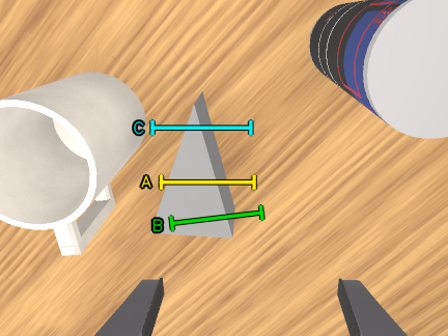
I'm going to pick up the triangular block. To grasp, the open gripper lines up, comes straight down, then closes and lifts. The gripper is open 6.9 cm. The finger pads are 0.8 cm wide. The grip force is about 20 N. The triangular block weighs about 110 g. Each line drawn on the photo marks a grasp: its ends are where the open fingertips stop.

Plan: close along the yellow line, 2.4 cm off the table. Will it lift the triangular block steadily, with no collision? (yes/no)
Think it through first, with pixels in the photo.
Open fingertips: (161, 182) and (254, 182)
Way in: clear.
The fingers overlap it by 1.8 cm from their tips.
Width at the pads: 4.0 cm
Once gripped, the pads press on it about 15° from head-on.
Weight: about 110 g
Center of mass: (196, 182), 0.2 cm horizontally from the middle of where it's gripped
The pads can hold that.
Answer: yes
